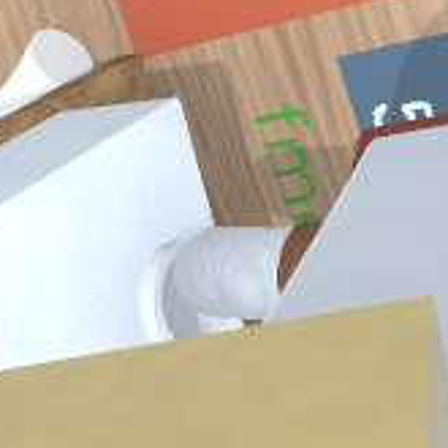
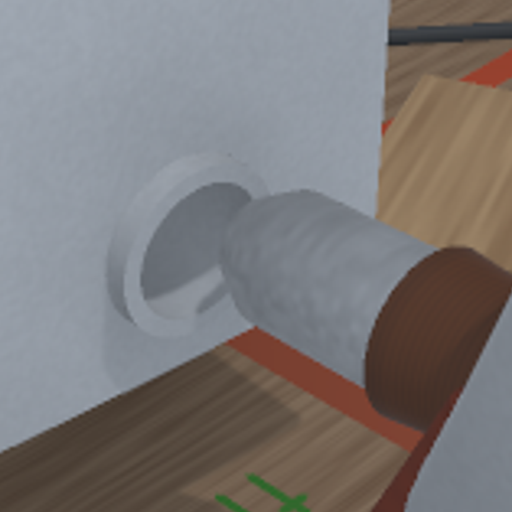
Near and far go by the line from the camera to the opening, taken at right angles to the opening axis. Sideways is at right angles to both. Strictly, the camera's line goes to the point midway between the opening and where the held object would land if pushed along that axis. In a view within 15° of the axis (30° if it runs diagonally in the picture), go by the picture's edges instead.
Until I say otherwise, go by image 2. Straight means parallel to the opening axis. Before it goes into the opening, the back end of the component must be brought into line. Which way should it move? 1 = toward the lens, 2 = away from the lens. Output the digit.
2

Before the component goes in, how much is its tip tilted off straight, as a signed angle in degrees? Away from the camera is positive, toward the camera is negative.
+5°

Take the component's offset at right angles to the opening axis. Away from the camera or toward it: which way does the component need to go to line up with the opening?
toward

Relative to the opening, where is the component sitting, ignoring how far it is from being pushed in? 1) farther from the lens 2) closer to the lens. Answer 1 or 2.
1

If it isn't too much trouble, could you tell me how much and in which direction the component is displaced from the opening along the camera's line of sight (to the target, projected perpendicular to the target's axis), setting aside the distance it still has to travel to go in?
3 mm away from the camera

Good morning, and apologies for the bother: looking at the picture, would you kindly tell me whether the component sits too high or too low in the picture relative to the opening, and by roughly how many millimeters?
Too high, by 3 mm

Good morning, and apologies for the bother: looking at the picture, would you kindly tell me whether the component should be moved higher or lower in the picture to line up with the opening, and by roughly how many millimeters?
Lower, by 3 mm

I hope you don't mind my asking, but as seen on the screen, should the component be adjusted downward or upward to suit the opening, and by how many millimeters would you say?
Downward, 3 mm

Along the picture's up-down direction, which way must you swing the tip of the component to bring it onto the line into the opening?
Upward

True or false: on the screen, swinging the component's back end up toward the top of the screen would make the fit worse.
True
